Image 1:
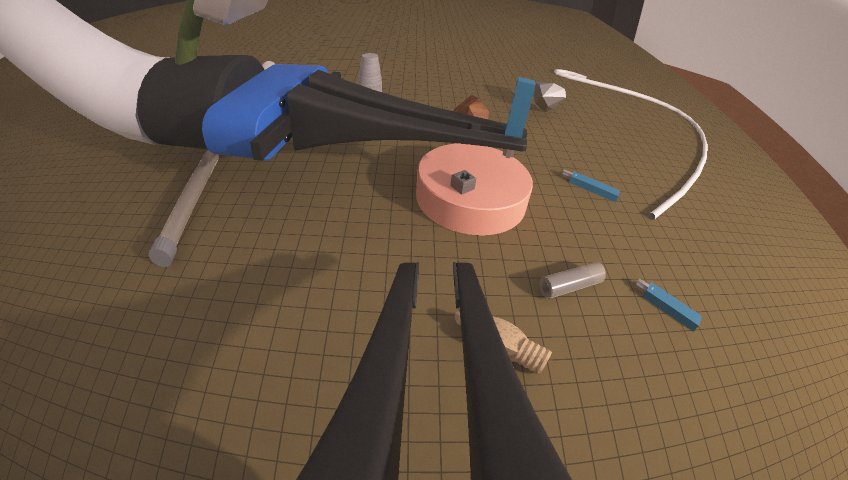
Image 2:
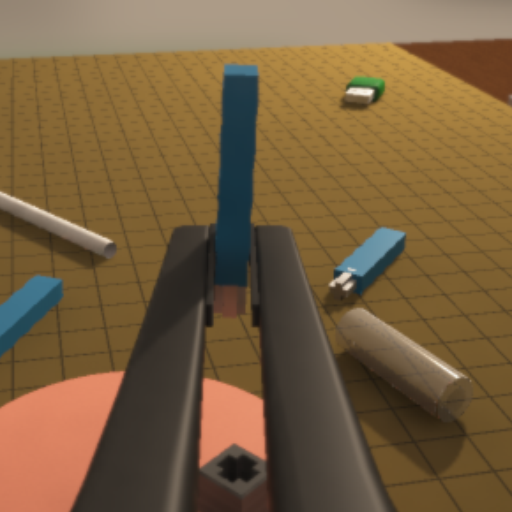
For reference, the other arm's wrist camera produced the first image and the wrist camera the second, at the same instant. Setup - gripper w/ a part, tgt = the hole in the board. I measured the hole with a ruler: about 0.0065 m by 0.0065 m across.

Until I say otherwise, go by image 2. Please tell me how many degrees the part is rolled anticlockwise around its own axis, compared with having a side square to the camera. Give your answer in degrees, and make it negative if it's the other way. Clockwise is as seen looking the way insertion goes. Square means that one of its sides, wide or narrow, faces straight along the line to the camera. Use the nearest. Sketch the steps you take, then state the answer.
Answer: Across its bottom, its midline runs from (213, 310) to (245, 311)
Square to the camera, that would run from (213, 309) to (245, 311)
So it's rolled about 1° anticlockwise
=> 1

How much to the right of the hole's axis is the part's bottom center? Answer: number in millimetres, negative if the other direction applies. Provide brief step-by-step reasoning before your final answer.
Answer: Bottom at (229, 310), hole at (237, 468)
Gap along the axis ≈ 17.3 mm
Pushed straight in, it lands at (228, 392)
Its miss has a component of 10.9 px to the left
Scale that way ≈ 5.76 px/mm
Offset = 10.9 / 5.76 = 1.9 mm
=> -1.9

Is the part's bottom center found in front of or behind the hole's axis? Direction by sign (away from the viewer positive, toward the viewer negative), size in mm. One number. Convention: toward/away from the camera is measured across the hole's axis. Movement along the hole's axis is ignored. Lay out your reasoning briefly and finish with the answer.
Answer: Image 2: bottom at (229, 310), hole at (237, 468)
Image 1: bottom at (507, 155), hole at (464, 175)
Let g be the gap along the axis, d the offset away from image 2's camera, and s the offset to the right in image 2
s ≈ -1.9 mm
In image 2 it looks 26.6 mm out along the axis: 0.78 g + 0.63 d + 0.01 s = 26.6
In image 1 it looks 21.0 mm across the axis (right is positive): 1.0 d - 0.07 s = 21.0
Solving: g = 17.3 mm, d = 20.9 mm
=> 20.9

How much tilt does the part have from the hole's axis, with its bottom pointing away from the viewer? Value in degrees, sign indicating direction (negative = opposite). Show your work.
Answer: Bottom at (229, 310)
30 mm back along its center line: (237, 150)
If it were straight, that would be at (231, 152)
The difference has a component of 2.1 px away from the viewer
At about 1.95 px/mm, that's 2.1 / 1.95 = 1.1 mm
Its top leans asin(1.1 / 30) = 2° that way, so its bottom points toward the viewer
=> -2

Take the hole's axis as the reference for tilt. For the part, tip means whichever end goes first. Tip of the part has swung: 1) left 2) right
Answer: 1

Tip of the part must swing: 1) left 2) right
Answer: 2
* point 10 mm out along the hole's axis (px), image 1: (466, 160)
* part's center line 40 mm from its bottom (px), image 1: (525, 87)
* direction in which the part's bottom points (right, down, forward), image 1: [-0.09, 0.69, 0.72]
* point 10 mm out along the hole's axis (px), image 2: (238, 416)
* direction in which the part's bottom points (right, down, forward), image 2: [-0.03, 0.95, 0.32]
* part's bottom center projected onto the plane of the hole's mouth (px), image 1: (501, 181)
